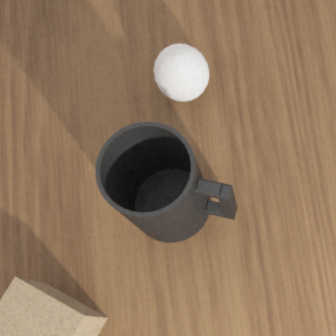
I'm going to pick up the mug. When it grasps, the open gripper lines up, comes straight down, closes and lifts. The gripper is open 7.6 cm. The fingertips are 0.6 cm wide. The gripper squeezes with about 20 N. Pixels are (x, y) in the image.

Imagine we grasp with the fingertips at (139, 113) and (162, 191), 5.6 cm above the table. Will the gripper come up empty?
No
